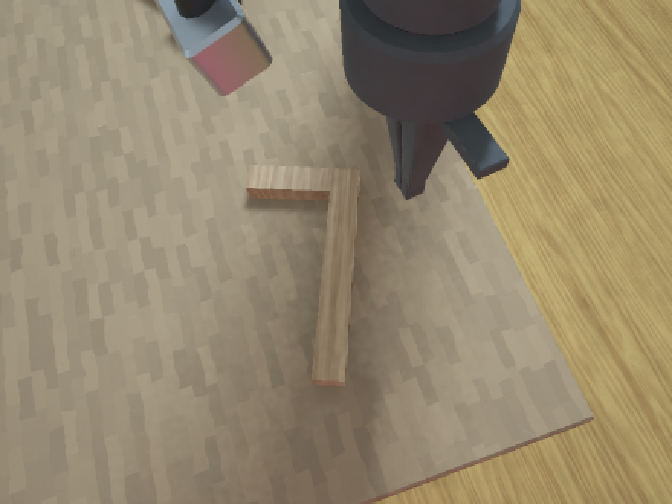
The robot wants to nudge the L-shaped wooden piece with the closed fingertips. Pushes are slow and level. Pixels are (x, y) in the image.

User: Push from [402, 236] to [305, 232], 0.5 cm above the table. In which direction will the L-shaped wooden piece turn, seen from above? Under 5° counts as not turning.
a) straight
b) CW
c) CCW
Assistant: c

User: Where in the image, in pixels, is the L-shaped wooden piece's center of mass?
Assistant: [324, 243]

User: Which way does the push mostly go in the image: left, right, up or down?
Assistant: left
